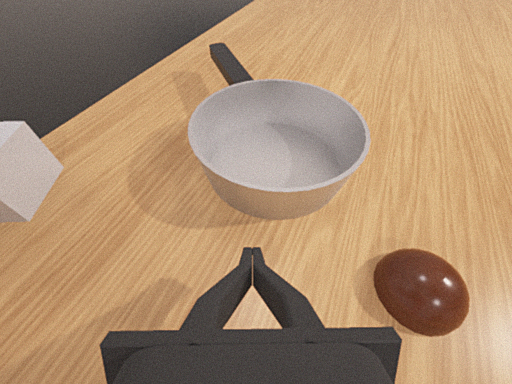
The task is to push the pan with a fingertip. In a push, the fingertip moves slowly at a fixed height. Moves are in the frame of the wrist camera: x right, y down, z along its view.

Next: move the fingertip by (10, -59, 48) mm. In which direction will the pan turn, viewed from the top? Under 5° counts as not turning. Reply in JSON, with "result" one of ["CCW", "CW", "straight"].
{"result": "straight"}
